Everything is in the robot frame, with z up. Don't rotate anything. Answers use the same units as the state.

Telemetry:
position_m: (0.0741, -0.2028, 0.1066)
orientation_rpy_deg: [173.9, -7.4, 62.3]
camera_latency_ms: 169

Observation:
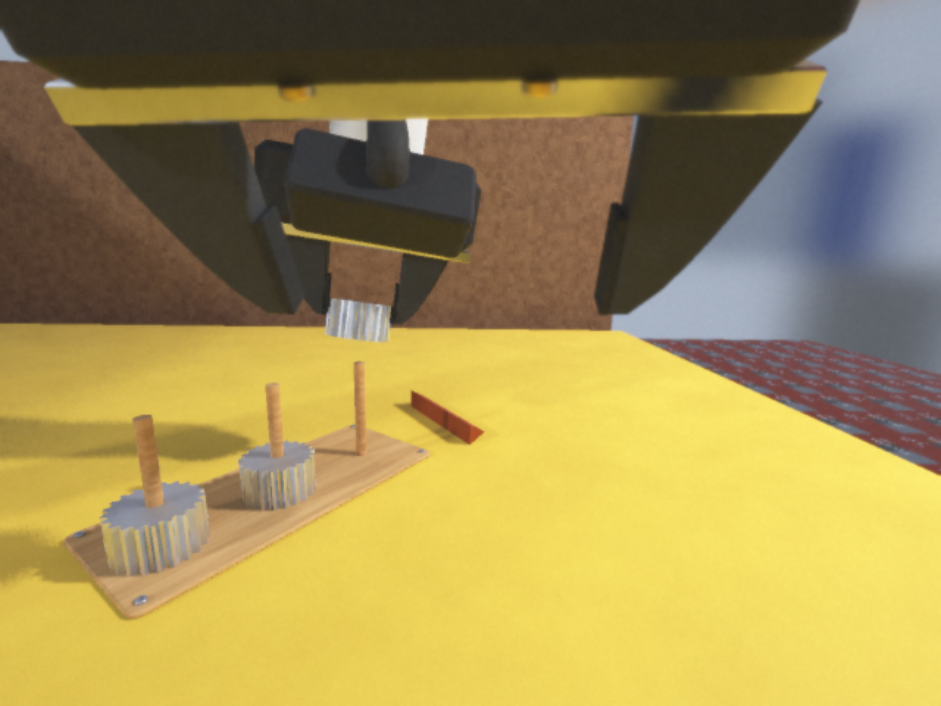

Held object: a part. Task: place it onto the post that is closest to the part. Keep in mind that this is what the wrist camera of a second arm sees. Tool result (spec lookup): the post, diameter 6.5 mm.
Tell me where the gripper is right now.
(0.0741, -0.2028, 0.1066)
